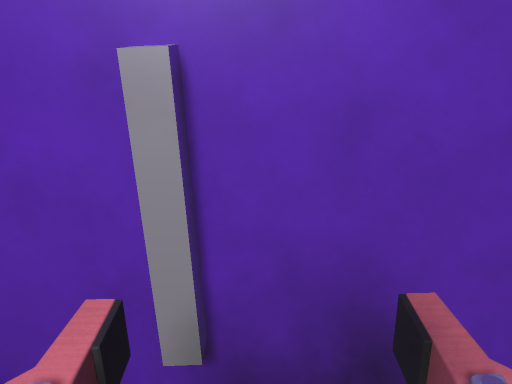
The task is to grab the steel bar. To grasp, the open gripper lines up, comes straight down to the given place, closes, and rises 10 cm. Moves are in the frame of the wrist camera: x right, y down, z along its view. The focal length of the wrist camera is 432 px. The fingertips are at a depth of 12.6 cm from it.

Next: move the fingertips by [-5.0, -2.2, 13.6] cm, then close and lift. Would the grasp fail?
No

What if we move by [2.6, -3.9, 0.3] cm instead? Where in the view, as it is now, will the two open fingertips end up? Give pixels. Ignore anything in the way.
[217, 192] and [478, 186]

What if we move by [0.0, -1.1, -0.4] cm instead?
[123, 291] and [399, 285]

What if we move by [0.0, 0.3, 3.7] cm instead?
[156, 304] and [363, 300]

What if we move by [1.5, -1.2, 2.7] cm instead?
[191, 270] and [412, 265]

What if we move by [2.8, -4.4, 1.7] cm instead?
[226, 178] and [463, 173]

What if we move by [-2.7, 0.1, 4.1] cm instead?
[88, 296] and [289, 292]

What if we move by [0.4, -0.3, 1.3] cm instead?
[152, 305] and [394, 300]

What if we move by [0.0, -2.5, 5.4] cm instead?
[165, 226] and [353, 222]
